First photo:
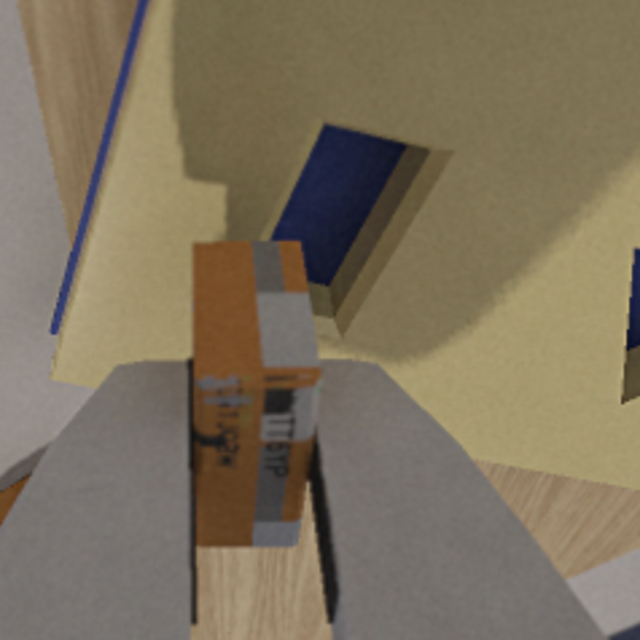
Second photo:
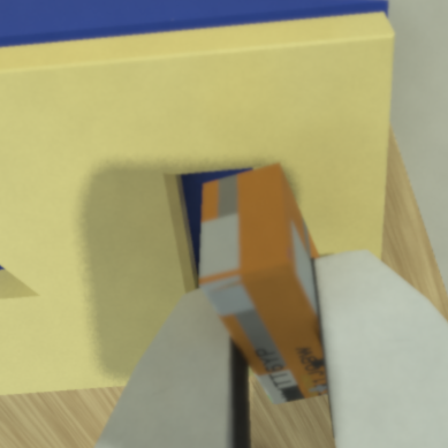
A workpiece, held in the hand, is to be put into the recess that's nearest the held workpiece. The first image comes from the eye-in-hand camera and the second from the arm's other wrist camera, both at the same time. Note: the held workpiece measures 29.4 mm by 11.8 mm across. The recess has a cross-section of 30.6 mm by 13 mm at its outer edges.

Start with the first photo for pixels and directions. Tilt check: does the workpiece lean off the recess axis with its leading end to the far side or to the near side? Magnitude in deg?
2.1° to the far side

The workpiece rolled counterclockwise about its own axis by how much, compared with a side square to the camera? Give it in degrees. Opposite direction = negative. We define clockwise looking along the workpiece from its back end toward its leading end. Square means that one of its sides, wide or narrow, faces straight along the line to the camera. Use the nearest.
-5.0

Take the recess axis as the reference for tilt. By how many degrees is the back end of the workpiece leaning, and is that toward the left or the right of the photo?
2.4°, toward the right.

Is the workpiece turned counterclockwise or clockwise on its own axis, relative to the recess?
Counterclockwise

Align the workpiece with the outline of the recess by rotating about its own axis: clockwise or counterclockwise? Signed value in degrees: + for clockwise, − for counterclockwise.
+15.4

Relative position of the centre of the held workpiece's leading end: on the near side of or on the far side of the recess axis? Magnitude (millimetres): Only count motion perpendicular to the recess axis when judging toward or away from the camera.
5 mm to the far side

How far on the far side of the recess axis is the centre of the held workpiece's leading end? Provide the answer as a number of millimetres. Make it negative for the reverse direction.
+5

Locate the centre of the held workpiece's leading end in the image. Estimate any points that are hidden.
(241, 328)

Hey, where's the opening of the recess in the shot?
(330, 240)

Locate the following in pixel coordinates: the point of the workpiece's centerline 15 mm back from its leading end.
(248, 431)

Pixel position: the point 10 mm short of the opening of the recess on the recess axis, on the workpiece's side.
(338, 301)

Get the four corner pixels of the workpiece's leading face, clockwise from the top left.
(198, 242), (291, 241), (276, 401), (197, 401)

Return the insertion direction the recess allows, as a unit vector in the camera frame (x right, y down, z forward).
[0.03, -0.66, 0.75]

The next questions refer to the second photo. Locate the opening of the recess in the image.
(222, 244)

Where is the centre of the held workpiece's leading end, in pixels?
(272, 235)

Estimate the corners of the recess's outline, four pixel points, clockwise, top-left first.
(174, 180), (253, 173), (264, 299), (196, 304)

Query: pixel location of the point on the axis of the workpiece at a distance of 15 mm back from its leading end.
(277, 312)

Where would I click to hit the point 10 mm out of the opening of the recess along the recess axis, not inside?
(223, 286)

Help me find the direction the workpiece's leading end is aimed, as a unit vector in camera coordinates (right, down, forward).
[0.00, -0.62, 0.78]

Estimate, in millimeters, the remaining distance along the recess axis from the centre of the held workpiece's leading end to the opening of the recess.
9 mm

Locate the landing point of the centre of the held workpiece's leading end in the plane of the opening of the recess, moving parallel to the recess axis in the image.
(268, 200)

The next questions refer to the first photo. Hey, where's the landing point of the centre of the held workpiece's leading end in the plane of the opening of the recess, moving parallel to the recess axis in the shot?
(239, 276)

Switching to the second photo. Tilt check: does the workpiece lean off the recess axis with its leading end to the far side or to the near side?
Near side

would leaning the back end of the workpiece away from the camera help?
no
